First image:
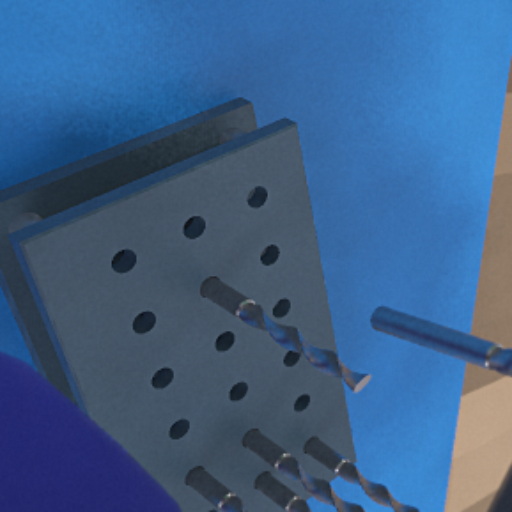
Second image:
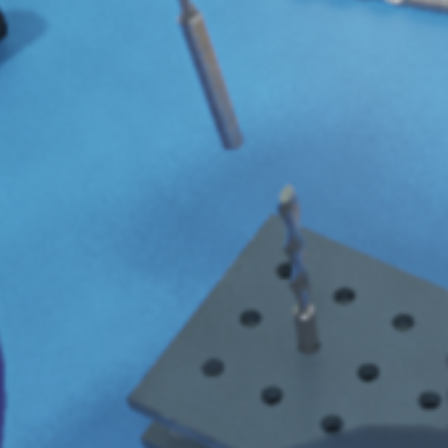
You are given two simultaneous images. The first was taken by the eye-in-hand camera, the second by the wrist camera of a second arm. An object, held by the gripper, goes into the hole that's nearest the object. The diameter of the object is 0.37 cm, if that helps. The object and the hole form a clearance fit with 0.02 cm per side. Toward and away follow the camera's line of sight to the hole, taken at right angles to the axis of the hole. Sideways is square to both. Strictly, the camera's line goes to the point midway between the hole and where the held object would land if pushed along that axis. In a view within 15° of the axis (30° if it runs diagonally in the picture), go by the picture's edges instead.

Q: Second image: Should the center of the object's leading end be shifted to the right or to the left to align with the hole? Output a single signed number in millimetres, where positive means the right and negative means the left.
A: -2.8
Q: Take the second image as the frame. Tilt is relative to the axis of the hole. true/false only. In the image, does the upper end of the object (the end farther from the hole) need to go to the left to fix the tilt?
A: false
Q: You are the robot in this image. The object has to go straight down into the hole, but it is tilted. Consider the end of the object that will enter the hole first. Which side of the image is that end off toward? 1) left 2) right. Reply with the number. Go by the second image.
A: 2
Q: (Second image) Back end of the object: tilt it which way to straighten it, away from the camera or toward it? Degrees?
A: Toward the camera, 8°
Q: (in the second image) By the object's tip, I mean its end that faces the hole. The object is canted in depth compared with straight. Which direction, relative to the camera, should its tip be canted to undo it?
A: Away from the camera
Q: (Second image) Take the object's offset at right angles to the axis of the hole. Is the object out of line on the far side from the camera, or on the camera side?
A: On the far side from the camera, 2.1 mm.
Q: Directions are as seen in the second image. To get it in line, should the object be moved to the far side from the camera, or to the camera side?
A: To the camera side, 2.1 mm.
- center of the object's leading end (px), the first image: (378, 317)
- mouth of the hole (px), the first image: (194, 227)
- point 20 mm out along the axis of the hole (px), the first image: (270, 272)
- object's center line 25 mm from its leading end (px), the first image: (506, 361)
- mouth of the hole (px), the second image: (250, 318)
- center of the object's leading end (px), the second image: (233, 144)
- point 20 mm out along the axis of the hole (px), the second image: (235, 245)
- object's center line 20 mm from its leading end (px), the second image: (195, 34)
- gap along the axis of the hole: 40.4 mm
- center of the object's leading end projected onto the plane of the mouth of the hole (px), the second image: (264, 306)
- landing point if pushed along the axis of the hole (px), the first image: (213, 222)
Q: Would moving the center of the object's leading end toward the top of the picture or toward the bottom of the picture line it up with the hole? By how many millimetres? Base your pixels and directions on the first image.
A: down, 2.3 mm
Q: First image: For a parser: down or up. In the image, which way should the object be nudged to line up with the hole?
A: down
